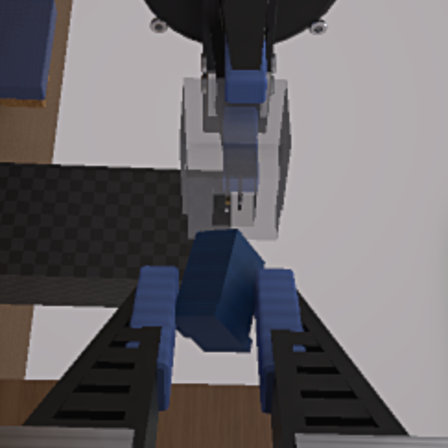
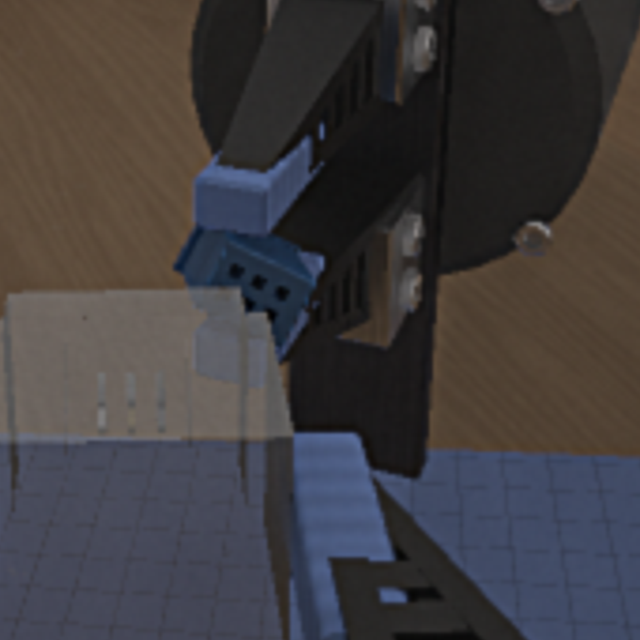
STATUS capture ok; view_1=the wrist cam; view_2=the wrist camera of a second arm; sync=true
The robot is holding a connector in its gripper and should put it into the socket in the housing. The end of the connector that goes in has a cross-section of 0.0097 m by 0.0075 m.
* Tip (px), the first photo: (231,245)
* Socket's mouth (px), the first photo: (233,210)
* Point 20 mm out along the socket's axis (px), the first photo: (234,309)
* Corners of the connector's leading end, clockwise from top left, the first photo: (196,230), (238,226), (265,260), (225,262)
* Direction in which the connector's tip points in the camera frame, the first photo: [0.24, -0.74, 0.62]
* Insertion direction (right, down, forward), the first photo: [0.03, -0.73, 0.68]
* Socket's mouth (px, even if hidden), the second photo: (126,378)
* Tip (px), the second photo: (256,295)
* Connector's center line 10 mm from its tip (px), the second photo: (241,268)
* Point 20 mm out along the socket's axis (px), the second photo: (123,271)
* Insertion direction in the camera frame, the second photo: [-0.02, 0.37, -0.93]
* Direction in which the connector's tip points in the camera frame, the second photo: [0.02, 0.15, -0.99]
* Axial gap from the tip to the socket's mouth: 15.7 mm
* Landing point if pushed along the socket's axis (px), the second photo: (274,383)
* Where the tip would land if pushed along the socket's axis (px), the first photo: (231,167)
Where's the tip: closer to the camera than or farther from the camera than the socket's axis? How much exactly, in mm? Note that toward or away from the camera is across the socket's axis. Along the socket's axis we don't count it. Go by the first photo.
Closer, 12.9 mm
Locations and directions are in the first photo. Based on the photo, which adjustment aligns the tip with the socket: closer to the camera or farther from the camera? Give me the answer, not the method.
Farther
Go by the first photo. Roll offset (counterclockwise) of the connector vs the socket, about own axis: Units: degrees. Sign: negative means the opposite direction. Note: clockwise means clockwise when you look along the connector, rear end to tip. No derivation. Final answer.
28.8
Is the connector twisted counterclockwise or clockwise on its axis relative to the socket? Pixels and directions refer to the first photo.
Counterclockwise
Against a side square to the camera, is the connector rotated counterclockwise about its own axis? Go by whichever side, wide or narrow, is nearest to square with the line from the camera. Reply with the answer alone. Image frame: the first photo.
Yes
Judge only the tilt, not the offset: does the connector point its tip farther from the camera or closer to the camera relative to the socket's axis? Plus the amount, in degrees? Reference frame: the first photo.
Closer, 2.4°
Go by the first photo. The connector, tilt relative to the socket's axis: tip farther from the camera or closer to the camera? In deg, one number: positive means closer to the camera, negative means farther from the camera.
2.4
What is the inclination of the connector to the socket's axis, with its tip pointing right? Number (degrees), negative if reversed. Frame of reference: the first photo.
12.6
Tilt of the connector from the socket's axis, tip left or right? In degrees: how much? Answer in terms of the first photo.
Right, 12.6°
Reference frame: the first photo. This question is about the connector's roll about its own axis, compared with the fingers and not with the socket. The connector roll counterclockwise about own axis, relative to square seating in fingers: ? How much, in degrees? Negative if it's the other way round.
29.1
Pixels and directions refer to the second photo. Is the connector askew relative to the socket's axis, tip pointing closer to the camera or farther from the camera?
Closer
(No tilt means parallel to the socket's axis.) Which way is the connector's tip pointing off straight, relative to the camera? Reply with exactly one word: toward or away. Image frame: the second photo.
toward
